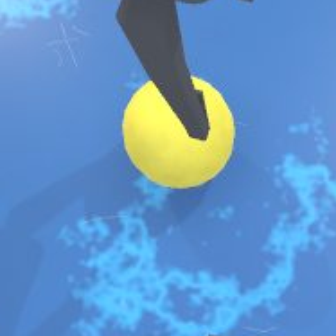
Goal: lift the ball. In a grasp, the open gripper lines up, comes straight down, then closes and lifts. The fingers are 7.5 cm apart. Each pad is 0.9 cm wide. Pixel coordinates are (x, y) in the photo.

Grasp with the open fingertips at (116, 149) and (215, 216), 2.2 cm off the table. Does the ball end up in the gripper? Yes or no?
No
